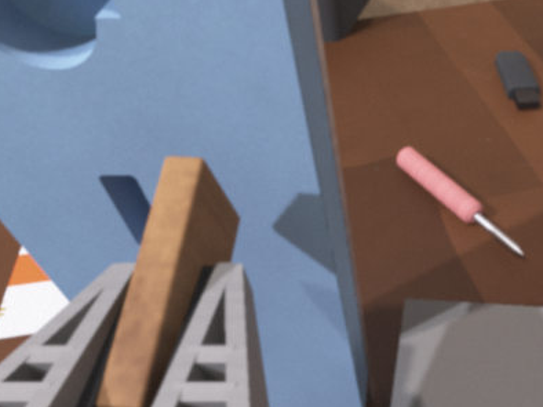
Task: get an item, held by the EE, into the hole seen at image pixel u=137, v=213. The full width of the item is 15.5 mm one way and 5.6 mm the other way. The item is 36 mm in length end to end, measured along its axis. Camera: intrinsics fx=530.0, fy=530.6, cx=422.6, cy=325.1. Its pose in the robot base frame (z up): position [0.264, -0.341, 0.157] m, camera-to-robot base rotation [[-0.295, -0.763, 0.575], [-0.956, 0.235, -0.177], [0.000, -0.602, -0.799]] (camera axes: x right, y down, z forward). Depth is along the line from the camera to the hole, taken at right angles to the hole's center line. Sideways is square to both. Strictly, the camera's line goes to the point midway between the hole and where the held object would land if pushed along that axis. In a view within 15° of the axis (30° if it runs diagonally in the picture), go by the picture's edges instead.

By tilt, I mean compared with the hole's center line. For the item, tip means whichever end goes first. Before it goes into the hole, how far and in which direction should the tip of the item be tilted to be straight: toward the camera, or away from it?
16° away from the camera
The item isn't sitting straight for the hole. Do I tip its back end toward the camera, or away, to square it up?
Toward
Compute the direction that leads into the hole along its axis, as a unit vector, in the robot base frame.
[0.96, -0.29, 0.00]
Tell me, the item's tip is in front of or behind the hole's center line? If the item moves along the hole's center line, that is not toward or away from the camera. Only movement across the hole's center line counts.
in front
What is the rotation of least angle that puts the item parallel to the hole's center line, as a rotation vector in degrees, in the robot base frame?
[5, 16, 4]
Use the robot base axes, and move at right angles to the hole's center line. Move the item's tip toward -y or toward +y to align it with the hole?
+y
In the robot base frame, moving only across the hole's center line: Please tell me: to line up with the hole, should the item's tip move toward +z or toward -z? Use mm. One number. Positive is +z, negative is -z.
-11.2
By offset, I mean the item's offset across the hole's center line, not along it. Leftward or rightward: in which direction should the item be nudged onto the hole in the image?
Leftward
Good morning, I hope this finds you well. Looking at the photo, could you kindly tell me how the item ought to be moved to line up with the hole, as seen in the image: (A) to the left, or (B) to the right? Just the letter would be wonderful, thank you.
A
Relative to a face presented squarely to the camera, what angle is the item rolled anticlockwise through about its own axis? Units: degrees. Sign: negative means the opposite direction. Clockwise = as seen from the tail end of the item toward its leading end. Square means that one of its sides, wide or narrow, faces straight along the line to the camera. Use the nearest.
28
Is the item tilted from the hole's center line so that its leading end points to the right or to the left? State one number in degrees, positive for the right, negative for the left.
-7
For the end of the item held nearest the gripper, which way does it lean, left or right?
right
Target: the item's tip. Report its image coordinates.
x=207, y=186
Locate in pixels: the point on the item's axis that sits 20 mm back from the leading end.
x=177, y=310
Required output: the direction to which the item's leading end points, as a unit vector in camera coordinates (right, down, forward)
[0.07, -0.94, 0.34]
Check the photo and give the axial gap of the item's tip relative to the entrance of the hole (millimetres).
6.9
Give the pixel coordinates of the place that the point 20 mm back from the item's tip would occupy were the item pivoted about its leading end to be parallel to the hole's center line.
x=168, y=287
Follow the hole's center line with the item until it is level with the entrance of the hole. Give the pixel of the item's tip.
x=217, y=158
